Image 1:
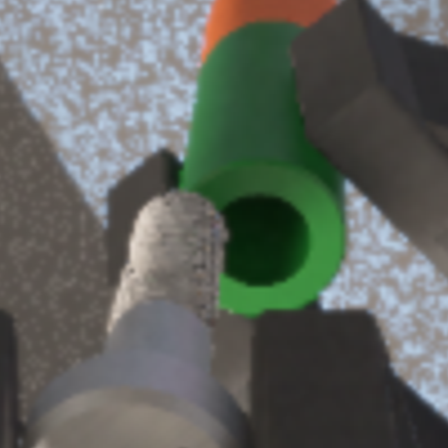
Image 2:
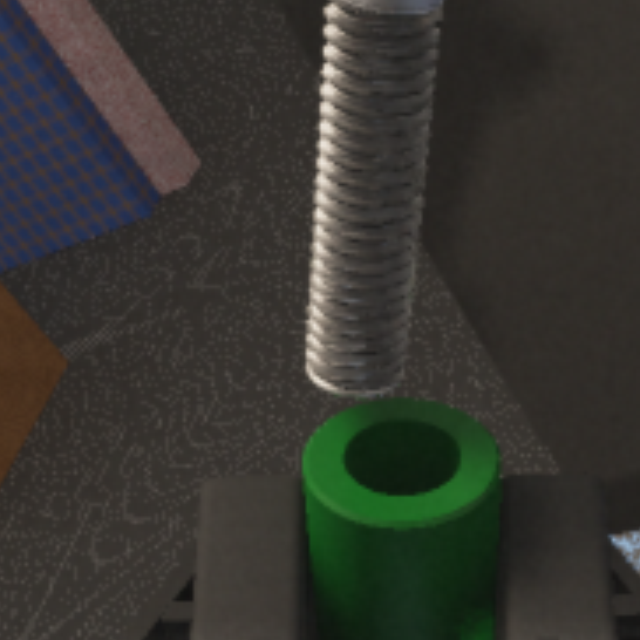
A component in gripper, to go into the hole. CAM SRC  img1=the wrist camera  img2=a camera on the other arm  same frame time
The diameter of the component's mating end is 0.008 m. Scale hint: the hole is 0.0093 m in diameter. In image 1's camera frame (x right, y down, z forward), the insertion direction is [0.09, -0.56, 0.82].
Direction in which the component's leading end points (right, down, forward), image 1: [0.08, -0.43, 0.90]
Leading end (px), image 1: [180, 232]
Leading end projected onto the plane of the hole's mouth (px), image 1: [183, 216]
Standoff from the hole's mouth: 3.3 mm

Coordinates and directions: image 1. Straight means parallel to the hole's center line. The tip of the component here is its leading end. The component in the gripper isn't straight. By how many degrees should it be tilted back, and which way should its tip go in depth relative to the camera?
9°, tip toward the camera
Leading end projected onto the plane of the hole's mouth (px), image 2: [356, 407]
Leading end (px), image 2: [354, 373]
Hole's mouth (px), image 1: [259, 241]
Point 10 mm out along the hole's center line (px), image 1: [255, 294]

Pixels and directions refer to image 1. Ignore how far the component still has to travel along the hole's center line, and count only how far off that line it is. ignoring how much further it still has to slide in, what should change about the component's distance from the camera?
make it farther
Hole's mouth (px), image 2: [402, 456]
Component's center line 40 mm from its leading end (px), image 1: [147, 411]

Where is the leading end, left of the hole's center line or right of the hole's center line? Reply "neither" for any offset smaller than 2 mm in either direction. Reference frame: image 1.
Left

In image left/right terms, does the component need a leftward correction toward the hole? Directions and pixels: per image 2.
No

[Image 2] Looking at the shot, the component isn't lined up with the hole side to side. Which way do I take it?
Right

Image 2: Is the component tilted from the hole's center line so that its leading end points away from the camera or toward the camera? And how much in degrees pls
Toward, 6°

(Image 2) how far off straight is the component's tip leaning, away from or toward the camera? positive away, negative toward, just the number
-6°

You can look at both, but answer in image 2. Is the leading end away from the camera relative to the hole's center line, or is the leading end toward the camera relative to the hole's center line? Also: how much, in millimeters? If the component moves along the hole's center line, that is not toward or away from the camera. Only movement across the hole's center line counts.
Away, 6.3 mm
